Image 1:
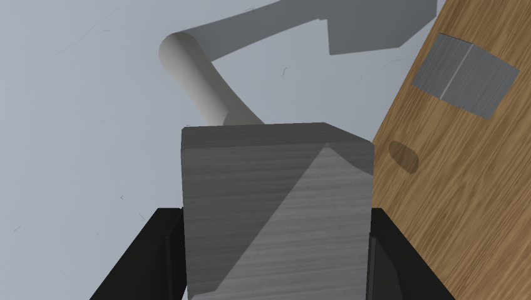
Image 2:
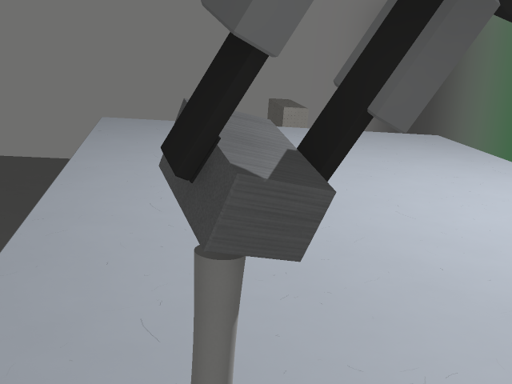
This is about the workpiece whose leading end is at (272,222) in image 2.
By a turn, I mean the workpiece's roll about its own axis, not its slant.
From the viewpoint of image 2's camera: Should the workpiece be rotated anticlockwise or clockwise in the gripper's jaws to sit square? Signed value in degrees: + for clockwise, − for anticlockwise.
11
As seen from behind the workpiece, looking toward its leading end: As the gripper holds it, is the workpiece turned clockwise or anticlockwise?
clockwise
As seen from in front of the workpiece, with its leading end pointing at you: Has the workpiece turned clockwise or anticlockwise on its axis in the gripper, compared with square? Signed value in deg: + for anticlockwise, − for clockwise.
11
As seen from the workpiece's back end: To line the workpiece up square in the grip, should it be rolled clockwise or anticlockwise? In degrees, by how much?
anticlockwise, 11°
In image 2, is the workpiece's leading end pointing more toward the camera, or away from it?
toward
